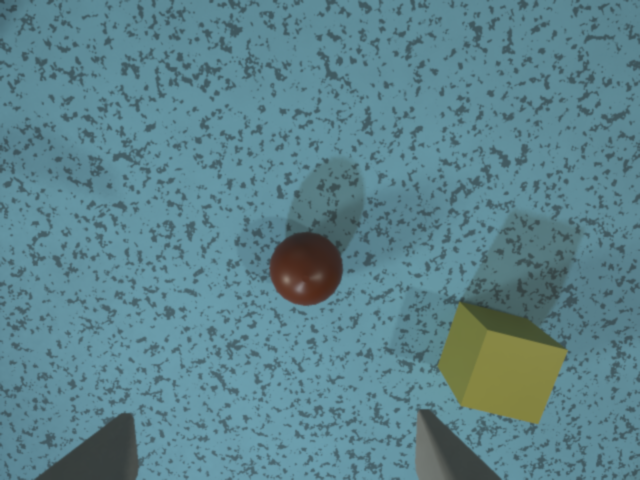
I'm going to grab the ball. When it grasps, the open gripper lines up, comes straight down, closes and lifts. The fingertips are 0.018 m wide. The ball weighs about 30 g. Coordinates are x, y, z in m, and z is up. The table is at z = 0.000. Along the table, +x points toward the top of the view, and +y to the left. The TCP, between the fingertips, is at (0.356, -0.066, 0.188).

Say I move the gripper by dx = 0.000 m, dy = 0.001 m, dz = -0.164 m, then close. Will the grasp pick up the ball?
Yes.

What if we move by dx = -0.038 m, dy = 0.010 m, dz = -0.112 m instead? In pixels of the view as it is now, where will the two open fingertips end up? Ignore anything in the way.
(208, 368) and (343, 366)

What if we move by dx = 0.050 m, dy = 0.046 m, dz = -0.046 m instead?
(37, 217) and (251, 215)
